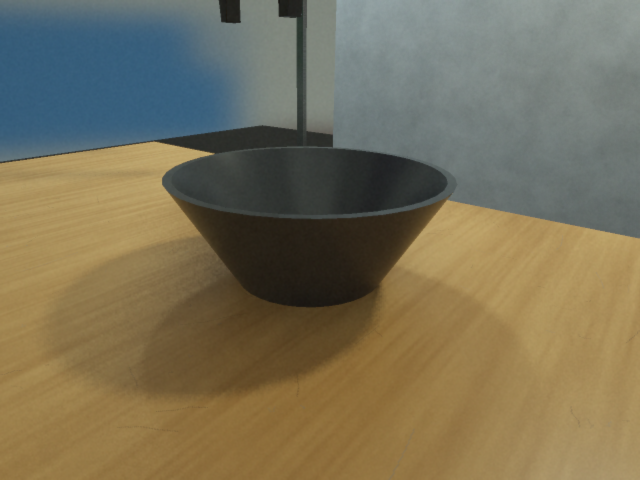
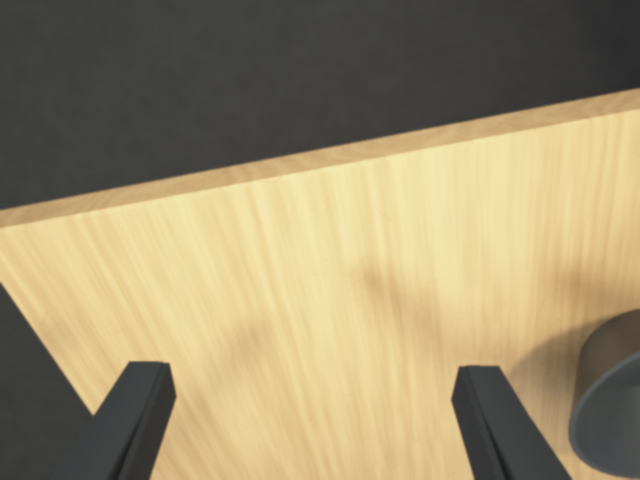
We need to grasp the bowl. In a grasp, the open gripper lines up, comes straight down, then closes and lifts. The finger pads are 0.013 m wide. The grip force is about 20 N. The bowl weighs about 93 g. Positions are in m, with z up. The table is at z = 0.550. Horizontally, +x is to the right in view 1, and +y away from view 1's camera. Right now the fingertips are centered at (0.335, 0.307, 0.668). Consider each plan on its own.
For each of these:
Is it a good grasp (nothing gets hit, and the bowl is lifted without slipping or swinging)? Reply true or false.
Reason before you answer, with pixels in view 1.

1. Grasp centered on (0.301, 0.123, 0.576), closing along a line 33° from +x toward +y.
Open fingertips: (61, 208) and (220, 186)
Their height above the table: 0.026 m
Way in: clear.
Between the pads: nothing. They close 0.004 m to the side of it.
Answer: false

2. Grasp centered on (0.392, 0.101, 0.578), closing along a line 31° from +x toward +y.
Open fingertips: (255, 223) and (398, 198)
Their height above the table: 0.028 m
Way in: a finger hits the bowl at (408, 159).
Answer: false
